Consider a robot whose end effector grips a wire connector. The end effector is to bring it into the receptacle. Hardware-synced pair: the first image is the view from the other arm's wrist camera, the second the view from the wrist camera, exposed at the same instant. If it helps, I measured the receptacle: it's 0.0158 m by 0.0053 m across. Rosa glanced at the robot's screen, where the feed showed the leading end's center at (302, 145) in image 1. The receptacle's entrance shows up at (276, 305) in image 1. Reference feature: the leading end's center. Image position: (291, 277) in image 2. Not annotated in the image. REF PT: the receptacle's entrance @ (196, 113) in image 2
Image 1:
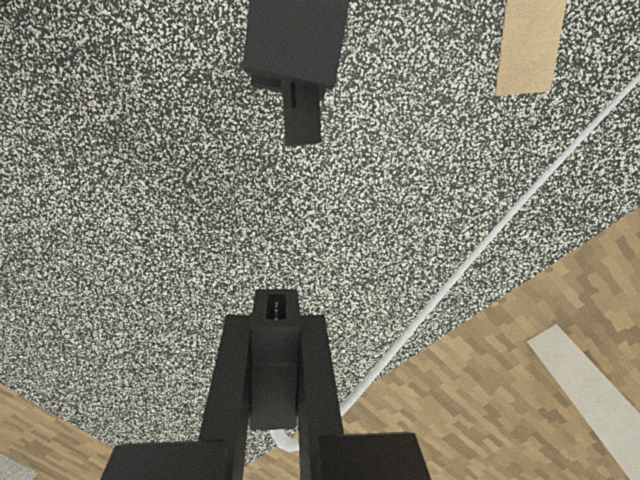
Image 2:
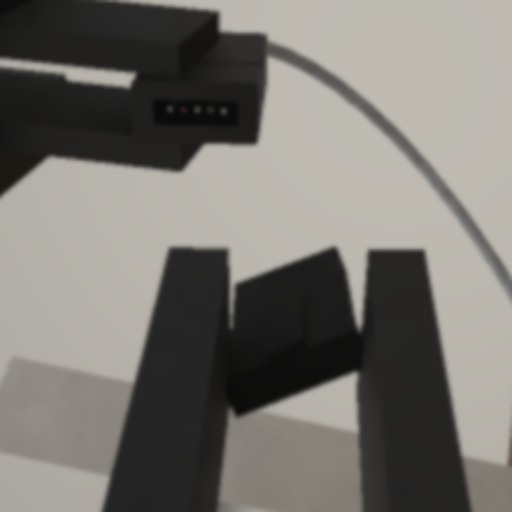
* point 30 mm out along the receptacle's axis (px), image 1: (279, 197)
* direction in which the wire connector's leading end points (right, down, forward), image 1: [0.04, 0.97, 0.22]
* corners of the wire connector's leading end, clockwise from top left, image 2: (233, 282), (336, 244), (348, 272), (246, 311)
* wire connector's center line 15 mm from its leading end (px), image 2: (294, 338)
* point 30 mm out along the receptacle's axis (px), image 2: (168, 190)
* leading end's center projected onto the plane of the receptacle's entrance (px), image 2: (297, 146)
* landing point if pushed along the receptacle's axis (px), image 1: (296, 280)

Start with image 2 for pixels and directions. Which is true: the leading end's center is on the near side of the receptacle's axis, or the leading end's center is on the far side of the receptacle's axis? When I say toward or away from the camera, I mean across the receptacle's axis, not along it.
far side

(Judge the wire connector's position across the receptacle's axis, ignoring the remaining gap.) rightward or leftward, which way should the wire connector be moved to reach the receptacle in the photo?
leftward

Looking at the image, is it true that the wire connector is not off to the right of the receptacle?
No

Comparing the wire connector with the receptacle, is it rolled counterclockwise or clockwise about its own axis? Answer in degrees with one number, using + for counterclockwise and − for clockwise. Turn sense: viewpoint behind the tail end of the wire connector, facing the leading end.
+22

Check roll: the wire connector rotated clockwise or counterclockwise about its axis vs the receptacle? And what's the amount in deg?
counterclockwise, 22°

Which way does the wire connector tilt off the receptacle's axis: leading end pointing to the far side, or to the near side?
far side

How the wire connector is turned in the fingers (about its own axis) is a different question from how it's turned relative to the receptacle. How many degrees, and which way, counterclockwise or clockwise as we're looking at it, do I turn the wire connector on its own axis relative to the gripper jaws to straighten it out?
22 degrees clockwise

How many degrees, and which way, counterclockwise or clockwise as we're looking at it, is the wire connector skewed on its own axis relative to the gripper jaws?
22 degrees counterclockwise

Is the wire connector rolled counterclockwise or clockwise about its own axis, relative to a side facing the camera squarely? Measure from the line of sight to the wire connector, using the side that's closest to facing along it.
counterclockwise

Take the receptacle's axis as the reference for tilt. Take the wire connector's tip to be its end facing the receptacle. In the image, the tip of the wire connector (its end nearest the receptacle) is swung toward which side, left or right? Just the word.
left

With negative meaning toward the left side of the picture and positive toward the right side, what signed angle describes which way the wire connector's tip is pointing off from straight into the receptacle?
-2°

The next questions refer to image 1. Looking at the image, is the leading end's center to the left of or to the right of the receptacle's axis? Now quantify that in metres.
right, 0.0058 m
